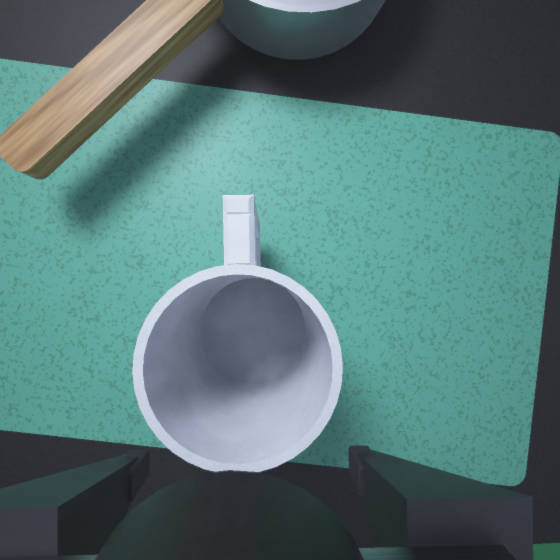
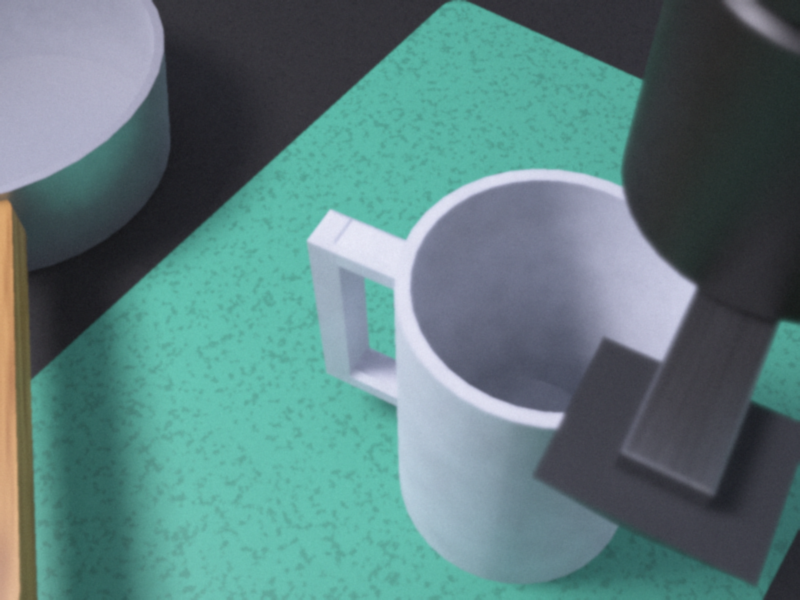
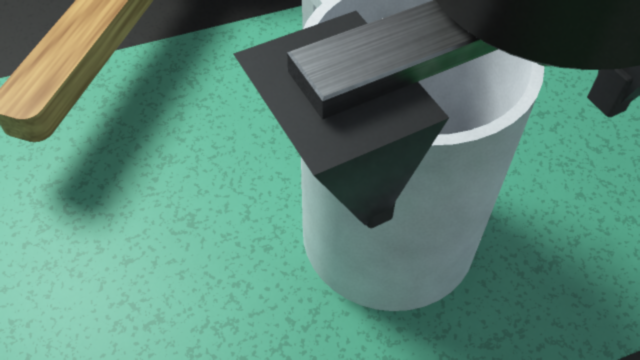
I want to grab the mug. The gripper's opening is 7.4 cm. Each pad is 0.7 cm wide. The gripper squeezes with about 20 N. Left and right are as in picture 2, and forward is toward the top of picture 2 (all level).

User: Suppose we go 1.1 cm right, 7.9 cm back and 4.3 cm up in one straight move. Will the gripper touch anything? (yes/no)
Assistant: no
